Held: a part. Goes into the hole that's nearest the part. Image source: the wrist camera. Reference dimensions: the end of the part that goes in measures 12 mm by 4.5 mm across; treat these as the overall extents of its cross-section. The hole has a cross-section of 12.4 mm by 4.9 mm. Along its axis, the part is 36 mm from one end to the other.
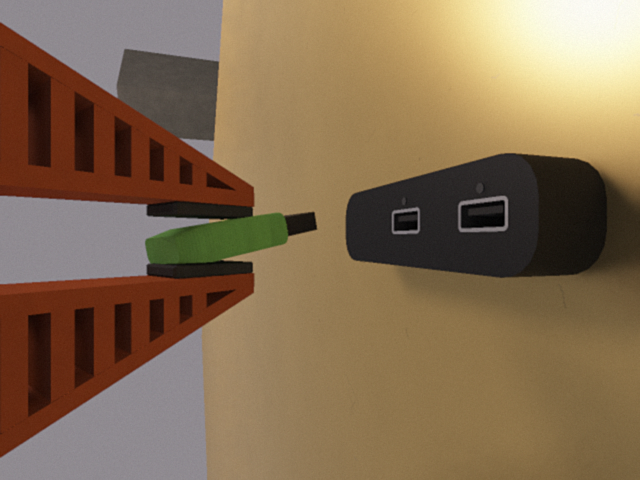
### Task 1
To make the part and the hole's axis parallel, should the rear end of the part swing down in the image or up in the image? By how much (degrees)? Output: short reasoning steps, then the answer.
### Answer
Leading end at [299, 222]
30 mm back along its center line: [191, 244]
If it were straight, that would be at [172, 220]
The difference has a component of 21.9 px down in the image
At about 4.69 px/mm, that's 21.9 / 4.69 = 4.7 mm
Its rear end leans asin(4.7 / 30) = 9° that way, so its leading end points up in the image
Answer: 9 degrees up

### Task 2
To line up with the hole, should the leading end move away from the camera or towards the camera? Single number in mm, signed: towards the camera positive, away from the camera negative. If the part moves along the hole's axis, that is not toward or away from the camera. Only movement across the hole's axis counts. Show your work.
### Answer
Leading end at [299, 222], hole at [405, 221]
Gap along the axis ≈ 27.1 mm
Pushed straight in, it lands at [395, 223]
Its miss has a component of 9.2 px away from the camera
Scale that way ≈ 1.9 px/mm
Offset = 9.2 / 1.9 = 4.8 mm
Answer: 4.8

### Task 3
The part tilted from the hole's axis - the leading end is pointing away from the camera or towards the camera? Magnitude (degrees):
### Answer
27 degrees away

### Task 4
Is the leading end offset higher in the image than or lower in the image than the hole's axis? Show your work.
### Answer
Leading end at [299, 222], hole at [405, 221]
Gap along the axis ≈ 27.1 mm
Pushed straight in, it lands at [395, 223]
Its miss has a component of 2.4 px down in the image
Scale that way ≈ 3.76 px/mm
Offset = 2.4 / 3.76 = 0.6 mm
Answer: lower

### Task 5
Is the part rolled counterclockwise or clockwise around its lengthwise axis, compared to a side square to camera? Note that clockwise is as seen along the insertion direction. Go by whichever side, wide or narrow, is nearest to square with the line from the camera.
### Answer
clockwise

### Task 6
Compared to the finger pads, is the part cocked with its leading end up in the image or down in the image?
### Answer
up

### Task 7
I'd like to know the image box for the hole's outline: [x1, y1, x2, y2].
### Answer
[393, 210, 418, 231]

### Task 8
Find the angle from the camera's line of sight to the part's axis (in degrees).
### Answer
47

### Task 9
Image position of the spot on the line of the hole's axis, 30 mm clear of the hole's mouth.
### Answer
[293, 219]

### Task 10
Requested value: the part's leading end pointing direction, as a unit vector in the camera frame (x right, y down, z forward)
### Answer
[0.69, -0.18, 0.70]

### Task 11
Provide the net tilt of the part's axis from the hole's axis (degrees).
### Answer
29
